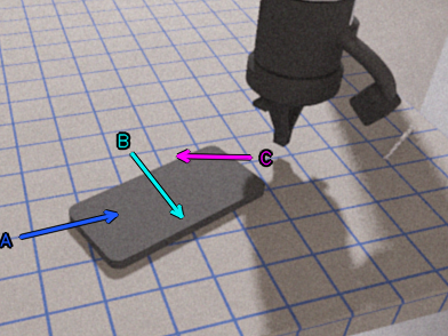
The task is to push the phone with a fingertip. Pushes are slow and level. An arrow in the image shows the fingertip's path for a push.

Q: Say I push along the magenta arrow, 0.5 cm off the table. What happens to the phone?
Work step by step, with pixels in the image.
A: The push goes from (250, 157) to (178, 156).
In the image, it goes mostly left.
The center of mass is at (169, 200).
The push's line passes above the center of mass.
Pushing left, above the center of mass, turns it counterclockwise.
Answer: It slides, and turns counterclockwise by about 25° (seen from above).
